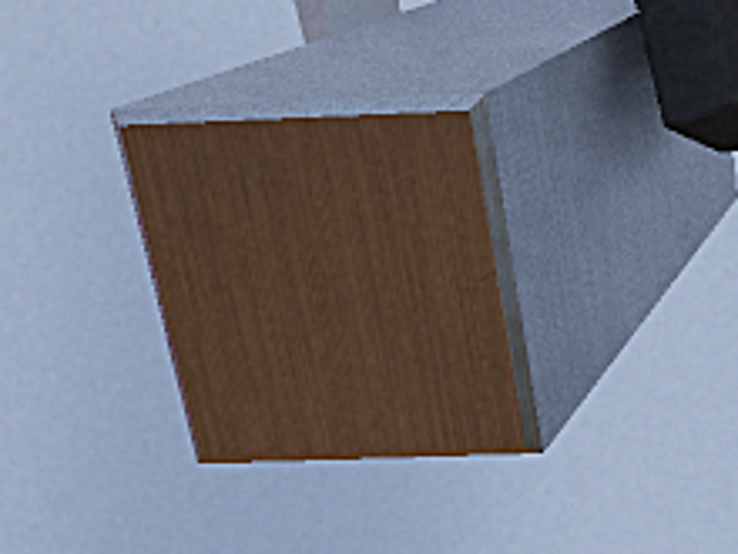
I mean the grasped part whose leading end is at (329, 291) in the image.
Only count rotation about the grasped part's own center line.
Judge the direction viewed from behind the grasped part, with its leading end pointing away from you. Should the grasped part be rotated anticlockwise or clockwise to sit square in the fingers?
Clockwise

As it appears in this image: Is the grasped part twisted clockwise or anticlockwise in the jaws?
Clockwise

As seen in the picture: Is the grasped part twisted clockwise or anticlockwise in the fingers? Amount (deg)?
Clockwise, 15°
